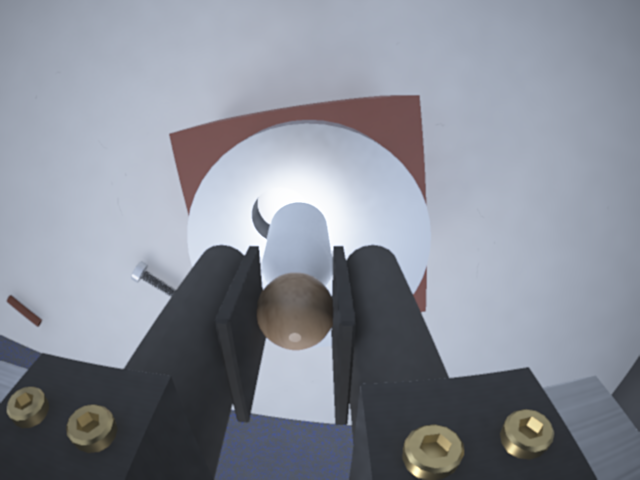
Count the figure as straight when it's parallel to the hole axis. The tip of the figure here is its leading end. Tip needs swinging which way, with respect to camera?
Away from the camera.
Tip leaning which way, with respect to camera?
Toward the camera.
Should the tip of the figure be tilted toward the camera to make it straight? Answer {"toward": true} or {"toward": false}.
{"toward": false}
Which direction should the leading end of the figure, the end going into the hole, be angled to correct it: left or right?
right
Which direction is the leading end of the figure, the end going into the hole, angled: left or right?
left
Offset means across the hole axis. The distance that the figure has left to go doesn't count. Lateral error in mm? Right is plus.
6.6 mm
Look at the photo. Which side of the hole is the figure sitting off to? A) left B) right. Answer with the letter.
B
